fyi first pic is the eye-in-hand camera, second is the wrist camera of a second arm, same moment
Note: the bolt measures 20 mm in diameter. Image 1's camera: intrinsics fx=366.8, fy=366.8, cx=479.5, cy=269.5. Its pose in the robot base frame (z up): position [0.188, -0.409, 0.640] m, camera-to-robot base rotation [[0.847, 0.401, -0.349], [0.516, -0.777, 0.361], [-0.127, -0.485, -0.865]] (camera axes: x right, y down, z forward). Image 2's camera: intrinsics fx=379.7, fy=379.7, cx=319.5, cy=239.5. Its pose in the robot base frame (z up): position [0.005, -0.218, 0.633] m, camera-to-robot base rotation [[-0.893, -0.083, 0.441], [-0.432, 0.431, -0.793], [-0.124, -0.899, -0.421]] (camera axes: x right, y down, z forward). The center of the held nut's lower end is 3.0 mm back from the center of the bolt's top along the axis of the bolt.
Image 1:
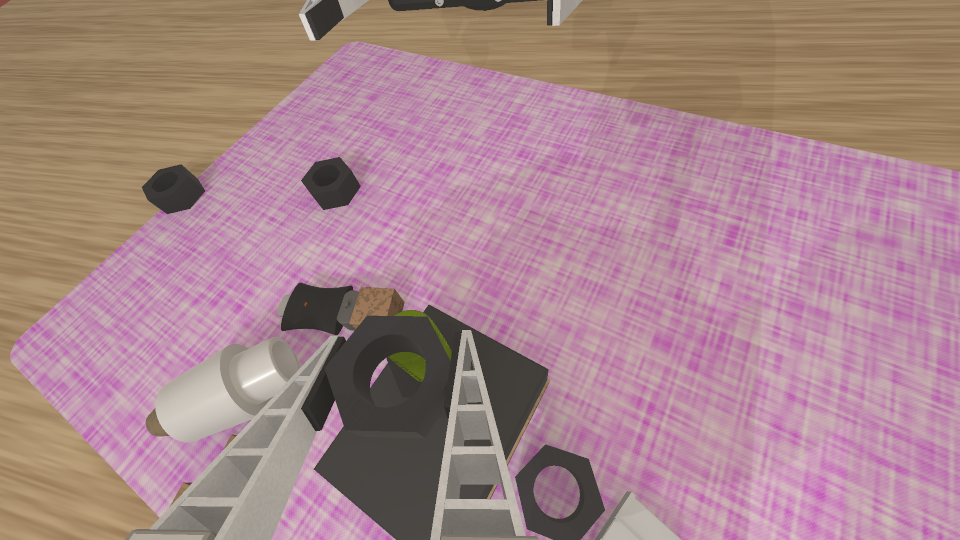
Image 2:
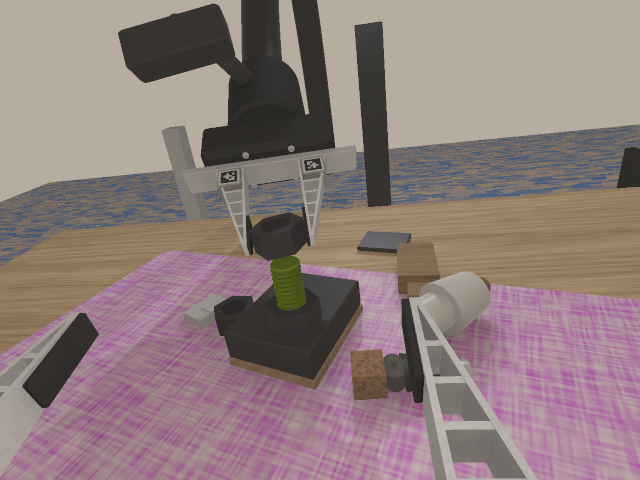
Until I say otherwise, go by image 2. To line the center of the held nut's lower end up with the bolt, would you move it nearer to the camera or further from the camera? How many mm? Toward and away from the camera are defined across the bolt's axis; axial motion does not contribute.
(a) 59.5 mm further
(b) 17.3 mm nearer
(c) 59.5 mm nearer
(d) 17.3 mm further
b
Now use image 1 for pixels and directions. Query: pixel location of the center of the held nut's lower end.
(401, 382)
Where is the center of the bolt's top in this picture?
(407, 334)
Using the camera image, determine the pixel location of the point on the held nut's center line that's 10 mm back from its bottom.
(395, 375)
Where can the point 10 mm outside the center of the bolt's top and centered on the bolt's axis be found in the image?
(398, 324)
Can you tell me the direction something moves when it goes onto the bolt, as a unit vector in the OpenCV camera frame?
[0.13, 0.49, 0.87]
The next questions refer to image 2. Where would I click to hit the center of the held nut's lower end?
(282, 246)
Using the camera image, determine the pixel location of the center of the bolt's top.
(284, 262)
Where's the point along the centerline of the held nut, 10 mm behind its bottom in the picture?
(278, 233)
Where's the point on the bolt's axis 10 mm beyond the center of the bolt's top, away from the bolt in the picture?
(281, 248)
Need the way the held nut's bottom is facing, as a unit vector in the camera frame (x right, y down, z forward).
[0.23, 0.87, 0.43]
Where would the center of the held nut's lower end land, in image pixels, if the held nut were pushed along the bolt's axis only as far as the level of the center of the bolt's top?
(283, 250)
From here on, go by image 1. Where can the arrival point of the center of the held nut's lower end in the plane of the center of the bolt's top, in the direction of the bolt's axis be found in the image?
(404, 384)
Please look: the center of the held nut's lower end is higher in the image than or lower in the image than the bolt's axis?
lower
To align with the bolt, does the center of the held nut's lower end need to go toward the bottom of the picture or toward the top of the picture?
up
